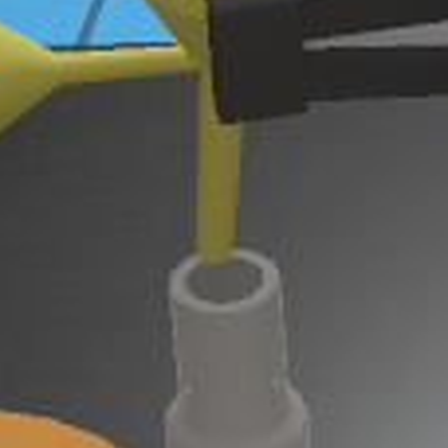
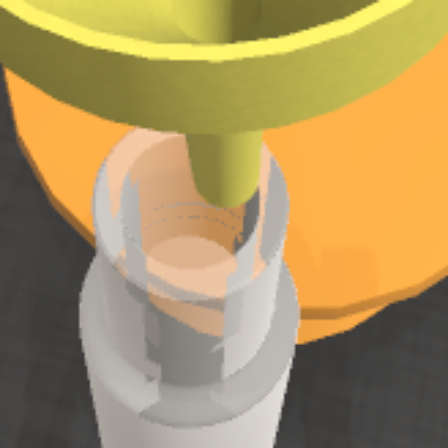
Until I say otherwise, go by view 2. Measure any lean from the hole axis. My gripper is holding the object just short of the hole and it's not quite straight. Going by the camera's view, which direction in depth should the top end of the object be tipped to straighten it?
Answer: Away from the camera
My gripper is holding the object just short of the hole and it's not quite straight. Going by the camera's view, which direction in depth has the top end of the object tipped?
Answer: Toward the camera
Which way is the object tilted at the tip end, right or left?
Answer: Right
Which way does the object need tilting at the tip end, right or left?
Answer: Left
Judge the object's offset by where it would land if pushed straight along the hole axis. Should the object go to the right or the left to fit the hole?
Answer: It should go to the left.
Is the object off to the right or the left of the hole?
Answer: It's off to the right.
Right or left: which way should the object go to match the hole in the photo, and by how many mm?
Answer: Left, 3.6 mm
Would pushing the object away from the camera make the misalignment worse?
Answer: Yes
